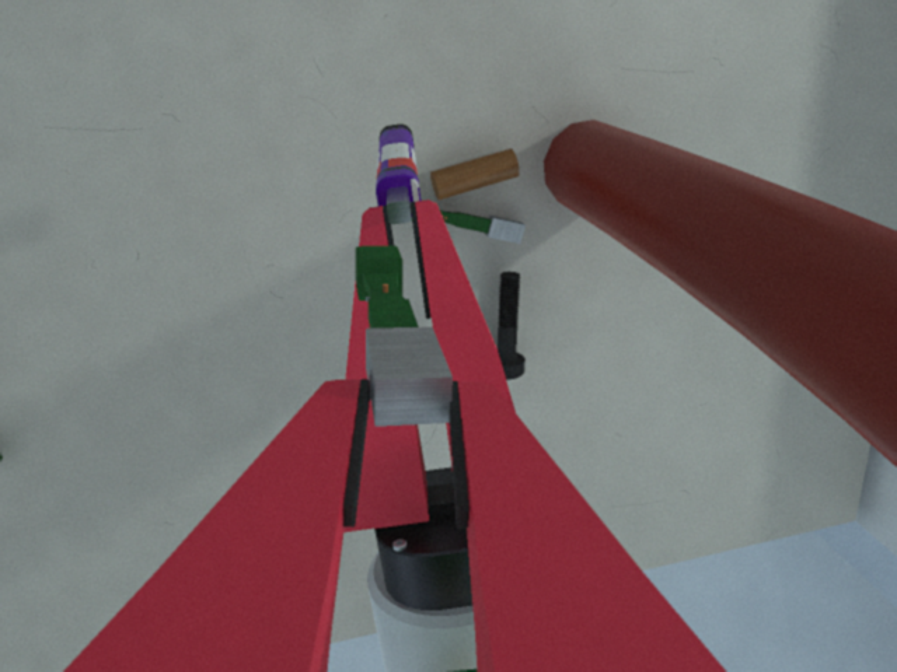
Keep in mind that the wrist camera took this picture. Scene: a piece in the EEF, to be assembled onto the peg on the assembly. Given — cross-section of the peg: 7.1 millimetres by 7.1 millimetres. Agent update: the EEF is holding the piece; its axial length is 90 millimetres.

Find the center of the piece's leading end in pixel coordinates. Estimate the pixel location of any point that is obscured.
[376, 266]

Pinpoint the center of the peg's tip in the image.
[398, 212]

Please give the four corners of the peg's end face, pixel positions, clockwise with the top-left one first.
[386, 203], [408, 200], [411, 222], [389, 225]

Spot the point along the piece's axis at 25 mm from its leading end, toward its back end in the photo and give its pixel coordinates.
[384, 293]

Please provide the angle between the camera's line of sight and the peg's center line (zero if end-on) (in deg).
16

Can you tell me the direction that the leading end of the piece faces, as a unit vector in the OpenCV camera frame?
[-0.17, -0.38, 0.91]

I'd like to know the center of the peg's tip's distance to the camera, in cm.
23.9 cm

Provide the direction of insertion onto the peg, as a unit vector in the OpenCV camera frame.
[-0.07, -0.43, 0.90]

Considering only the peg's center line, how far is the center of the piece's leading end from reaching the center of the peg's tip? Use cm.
1.77 cm

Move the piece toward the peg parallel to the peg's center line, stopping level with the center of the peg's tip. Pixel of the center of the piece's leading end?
[377, 247]

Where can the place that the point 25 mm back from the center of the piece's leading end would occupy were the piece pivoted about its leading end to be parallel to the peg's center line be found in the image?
[375, 297]

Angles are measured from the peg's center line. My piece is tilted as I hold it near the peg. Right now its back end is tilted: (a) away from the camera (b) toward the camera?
b

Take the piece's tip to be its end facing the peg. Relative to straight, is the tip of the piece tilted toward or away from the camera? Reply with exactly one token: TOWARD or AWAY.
AWAY

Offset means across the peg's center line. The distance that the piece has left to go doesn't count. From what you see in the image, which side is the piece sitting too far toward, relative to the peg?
The left

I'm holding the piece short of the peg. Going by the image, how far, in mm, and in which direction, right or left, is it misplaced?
6.5 mm, left

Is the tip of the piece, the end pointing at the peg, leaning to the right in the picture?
No

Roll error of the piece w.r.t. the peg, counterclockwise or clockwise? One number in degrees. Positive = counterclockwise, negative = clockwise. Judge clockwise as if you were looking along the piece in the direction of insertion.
-9

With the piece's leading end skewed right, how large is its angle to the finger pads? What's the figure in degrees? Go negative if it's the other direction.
-7

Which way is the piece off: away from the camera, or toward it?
away
